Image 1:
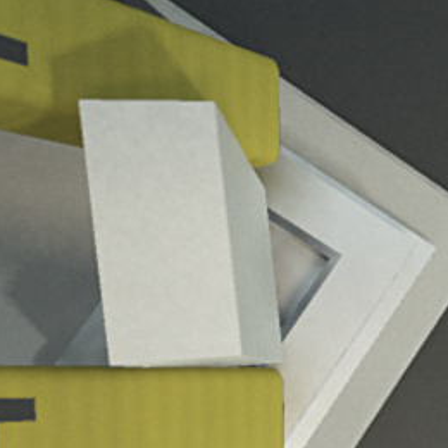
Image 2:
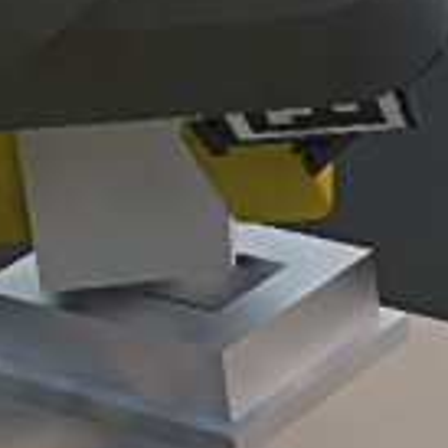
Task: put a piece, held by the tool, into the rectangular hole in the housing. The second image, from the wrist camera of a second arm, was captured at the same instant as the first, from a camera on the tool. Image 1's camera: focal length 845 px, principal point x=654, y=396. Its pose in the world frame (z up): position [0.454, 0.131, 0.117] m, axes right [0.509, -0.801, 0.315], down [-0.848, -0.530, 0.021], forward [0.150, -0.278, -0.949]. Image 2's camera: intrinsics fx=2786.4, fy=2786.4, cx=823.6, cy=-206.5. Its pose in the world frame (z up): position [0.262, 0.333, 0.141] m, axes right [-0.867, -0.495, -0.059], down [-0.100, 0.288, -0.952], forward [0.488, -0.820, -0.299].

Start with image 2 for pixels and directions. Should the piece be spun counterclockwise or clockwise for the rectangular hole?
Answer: Clockwise

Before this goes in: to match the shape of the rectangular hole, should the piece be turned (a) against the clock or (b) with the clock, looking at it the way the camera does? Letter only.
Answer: b

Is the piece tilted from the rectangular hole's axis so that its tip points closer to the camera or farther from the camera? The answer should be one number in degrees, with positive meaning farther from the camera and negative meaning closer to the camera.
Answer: 0

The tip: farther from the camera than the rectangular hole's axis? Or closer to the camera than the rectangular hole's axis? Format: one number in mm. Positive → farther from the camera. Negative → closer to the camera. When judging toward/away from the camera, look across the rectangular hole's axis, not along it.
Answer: -0.3

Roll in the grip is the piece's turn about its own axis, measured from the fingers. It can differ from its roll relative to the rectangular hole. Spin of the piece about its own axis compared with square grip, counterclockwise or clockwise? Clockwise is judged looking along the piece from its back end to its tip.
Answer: Counterclockwise

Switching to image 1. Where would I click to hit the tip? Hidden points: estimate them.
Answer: x=230, y=278

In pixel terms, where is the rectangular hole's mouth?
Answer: x=242, y=305

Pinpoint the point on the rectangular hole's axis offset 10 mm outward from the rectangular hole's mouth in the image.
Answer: x=227, y=297

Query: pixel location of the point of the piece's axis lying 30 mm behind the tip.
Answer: x=165, y=233

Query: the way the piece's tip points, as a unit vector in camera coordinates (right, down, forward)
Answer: [-0.31, -0.02, 0.95]

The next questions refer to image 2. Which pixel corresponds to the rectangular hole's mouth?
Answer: x=173, y=268

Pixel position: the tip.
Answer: x=142, y=262

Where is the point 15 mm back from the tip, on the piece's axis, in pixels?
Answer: x=122, y=127

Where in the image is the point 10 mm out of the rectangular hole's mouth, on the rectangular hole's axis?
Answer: x=161, y=179

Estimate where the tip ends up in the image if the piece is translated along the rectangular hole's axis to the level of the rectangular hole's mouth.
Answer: x=143, y=275

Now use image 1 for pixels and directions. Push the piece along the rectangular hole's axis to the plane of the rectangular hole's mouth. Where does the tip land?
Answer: x=232, y=279

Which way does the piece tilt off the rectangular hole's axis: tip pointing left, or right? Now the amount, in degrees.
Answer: 0 degrees

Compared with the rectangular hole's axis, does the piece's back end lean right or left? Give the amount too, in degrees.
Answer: 0 degrees
